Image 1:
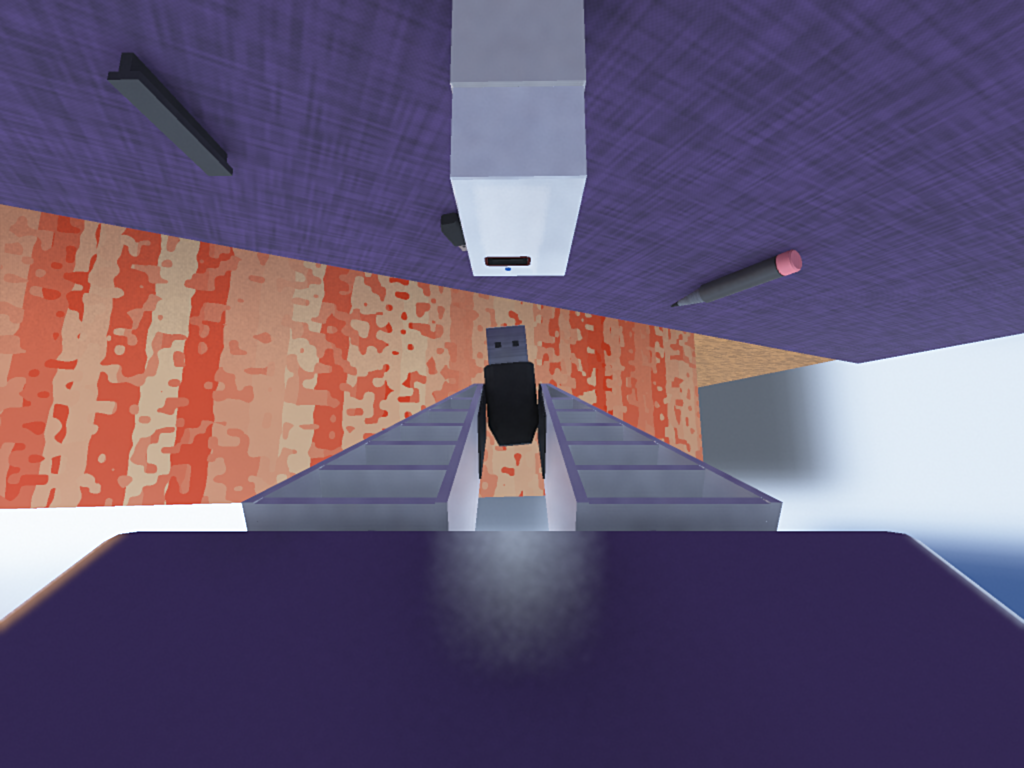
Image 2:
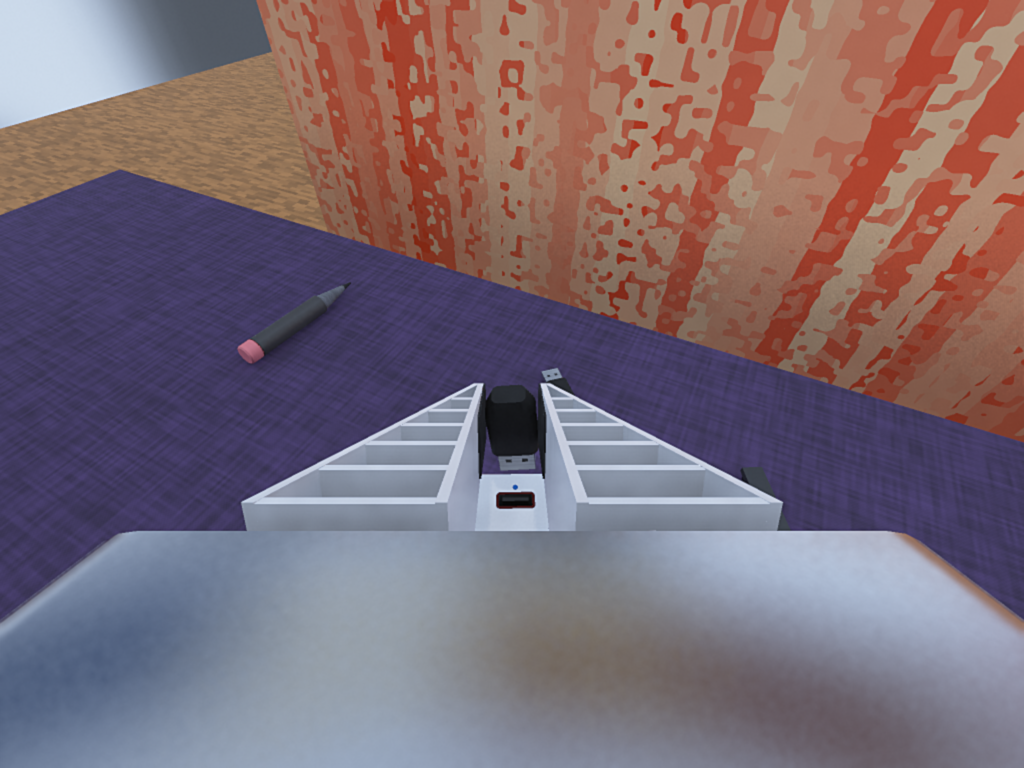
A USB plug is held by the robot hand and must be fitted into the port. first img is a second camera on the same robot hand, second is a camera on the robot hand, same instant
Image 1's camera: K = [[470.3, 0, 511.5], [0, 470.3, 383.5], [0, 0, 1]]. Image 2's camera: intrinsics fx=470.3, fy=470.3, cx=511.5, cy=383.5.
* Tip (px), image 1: (505, 328)
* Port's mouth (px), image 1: (507, 261)
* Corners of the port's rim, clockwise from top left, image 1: (487, 257), (527, 257), (527, 264), (488, 264)
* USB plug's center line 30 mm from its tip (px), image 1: (513, 425)
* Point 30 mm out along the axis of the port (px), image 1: (507, 354)
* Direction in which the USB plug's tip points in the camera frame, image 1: [-0.09, -0.98, 0.18]
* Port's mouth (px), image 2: (515, 500)
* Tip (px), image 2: (518, 464)
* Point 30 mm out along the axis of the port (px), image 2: (516, 453)
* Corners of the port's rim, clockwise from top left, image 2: (498, 494), (532, 493), (532, 506), (498, 506)
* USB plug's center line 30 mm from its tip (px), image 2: (510, 406)
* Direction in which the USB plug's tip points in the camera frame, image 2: [0.09, 0.68, 0.72]
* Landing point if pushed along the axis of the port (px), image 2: (517, 496)
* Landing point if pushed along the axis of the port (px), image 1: (505, 263)

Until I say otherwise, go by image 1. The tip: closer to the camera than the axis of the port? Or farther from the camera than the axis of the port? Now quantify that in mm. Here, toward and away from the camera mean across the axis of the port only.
Farther, 1 mm

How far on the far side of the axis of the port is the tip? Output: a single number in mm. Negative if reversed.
+1

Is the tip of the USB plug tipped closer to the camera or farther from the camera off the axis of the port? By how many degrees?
0°

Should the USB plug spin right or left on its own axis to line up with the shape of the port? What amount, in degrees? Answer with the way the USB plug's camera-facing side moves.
Left, 1°

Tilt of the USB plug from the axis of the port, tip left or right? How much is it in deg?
Left, 5°

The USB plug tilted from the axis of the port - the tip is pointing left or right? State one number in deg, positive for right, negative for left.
-5

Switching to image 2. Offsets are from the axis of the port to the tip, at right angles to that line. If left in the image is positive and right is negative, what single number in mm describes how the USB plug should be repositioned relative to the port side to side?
+1 mm

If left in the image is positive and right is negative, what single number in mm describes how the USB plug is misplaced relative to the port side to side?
-1 mm
